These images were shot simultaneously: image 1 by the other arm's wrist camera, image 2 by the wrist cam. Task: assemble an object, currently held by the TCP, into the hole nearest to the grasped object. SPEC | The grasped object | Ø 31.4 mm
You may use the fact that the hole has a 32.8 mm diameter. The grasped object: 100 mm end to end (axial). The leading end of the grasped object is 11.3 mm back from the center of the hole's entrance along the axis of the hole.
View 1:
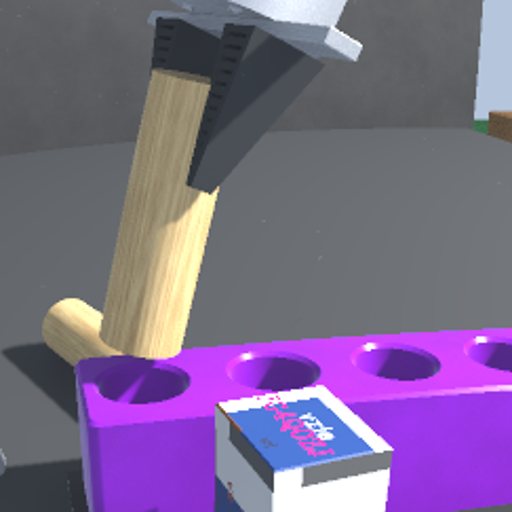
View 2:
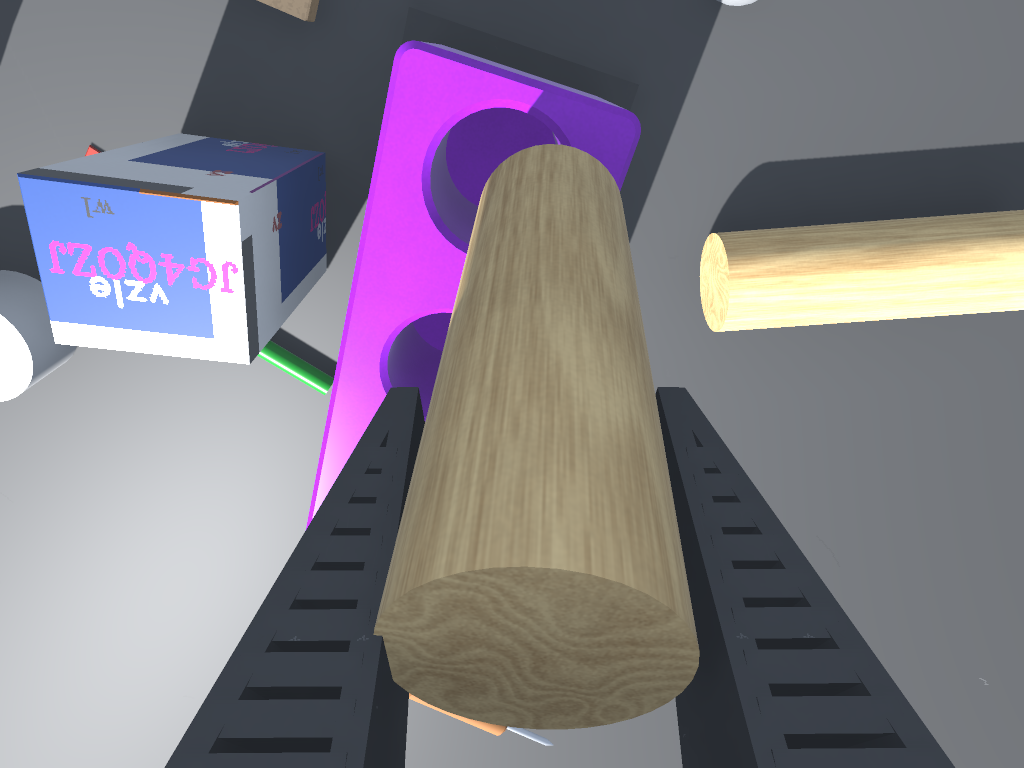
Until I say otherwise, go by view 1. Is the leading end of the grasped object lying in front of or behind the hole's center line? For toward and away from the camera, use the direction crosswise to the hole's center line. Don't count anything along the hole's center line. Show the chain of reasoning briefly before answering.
Tip at [140, 341], hole at [141, 381]
Gap along the axis ≈ 11.3 mm
Pushed straight in, it lands at [140, 368]
Its miss has a component of 13.4 px away from the viewer
Scale that way ≈ 1.13 px/mm
Offset = 13.4 / 1.13 = 11.9 mm
So: behind
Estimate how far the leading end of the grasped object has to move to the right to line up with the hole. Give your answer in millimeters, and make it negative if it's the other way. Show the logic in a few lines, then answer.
Tip at [140, 341], hole at [141, 381]
Gap along the axis ≈ 11.3 mm
Pushed straight in, it lands at [140, 368]
Its miss has a component of 0.5 px to the left
Scale that way ≈ 2.66 px/mm
Offset = 0.5 / 2.66 = 0.2 mm
So: 0.2
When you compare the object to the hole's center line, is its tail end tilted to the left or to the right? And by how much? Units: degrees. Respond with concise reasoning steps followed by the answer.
Tip at [140, 341]
50 mm back along its center line: [167, 214]
If it were straight, that would be at [136, 212]
The difference has a component of 31.0 px to the right
At about 2.82 px/mm, that's 31.0 / 2.82 = 11.0 mm
Its tail end leans asin(11.0 / 50) = 13° that way, so its tip points to the left
So: right, 13 degrees
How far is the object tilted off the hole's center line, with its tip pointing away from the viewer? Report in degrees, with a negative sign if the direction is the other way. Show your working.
If it were straight, the object would be seen about 67° from end-on
It's seen about 69° from end-on
Its tail end leans 69 - 67 = 2° away from the viewer, so its tip points toward the viewer
So: -2
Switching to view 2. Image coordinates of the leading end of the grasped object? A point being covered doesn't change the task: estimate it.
[550, 216]
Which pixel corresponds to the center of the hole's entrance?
[500, 185]
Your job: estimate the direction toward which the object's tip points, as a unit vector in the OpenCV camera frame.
[0.06, -0.64, 0.77]
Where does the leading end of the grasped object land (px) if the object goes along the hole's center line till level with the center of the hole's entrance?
[547, 205]
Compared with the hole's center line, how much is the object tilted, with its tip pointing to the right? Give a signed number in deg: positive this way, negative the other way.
4
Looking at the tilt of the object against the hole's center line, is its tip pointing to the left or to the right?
right
